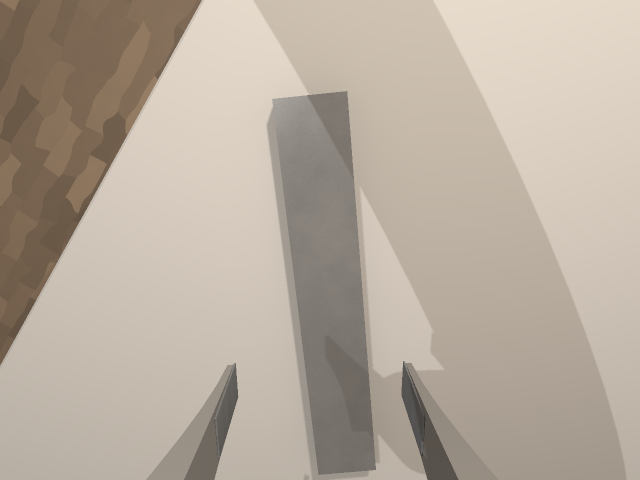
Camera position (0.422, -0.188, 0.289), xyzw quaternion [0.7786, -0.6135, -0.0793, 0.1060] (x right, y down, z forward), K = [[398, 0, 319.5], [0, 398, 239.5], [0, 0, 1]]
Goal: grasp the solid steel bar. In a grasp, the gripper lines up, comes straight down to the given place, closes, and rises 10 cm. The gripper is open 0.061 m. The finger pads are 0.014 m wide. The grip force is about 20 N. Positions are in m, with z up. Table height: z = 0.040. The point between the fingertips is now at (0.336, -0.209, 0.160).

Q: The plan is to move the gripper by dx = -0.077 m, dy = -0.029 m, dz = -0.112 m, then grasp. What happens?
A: It swings in the fingers, since they grip too far from its center of mass.
